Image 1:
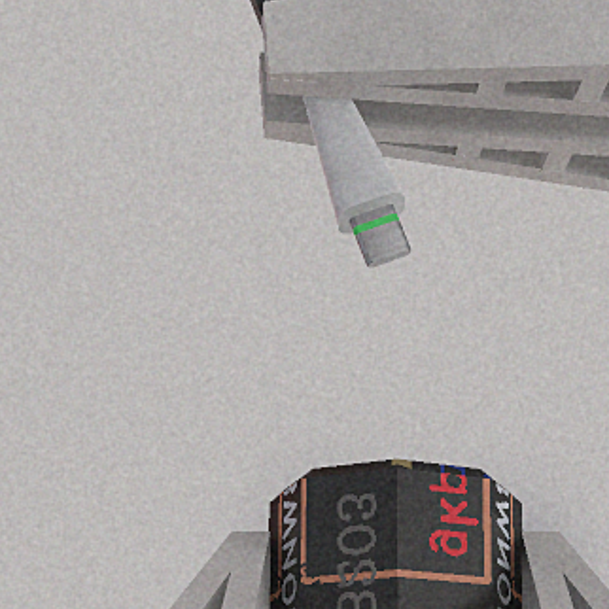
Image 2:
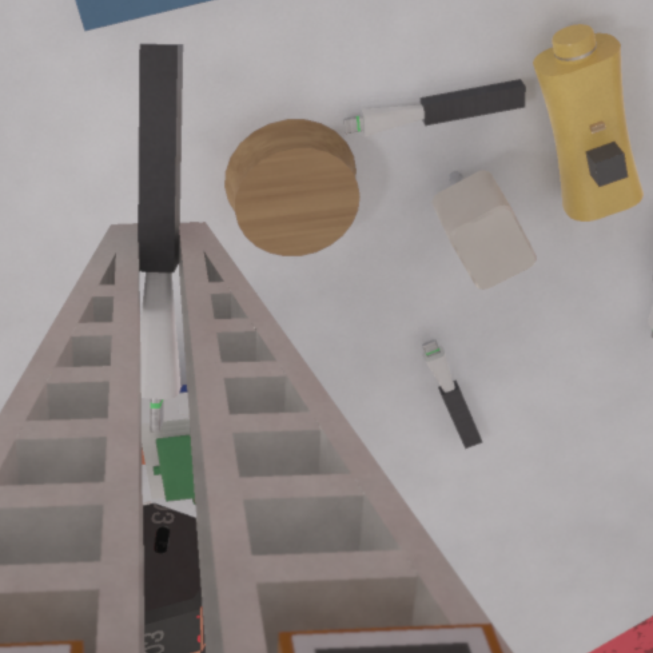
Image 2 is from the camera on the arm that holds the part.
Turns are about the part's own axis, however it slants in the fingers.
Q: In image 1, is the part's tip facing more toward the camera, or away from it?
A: toward
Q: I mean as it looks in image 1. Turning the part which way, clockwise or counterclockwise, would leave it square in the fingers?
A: clockwise
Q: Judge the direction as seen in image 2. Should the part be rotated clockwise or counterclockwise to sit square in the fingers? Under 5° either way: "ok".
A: counterclockwise
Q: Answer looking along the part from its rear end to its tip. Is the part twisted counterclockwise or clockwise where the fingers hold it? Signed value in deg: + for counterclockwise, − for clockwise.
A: -8
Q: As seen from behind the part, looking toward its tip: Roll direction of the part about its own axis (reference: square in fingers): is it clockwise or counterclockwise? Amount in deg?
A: clockwise, 8°
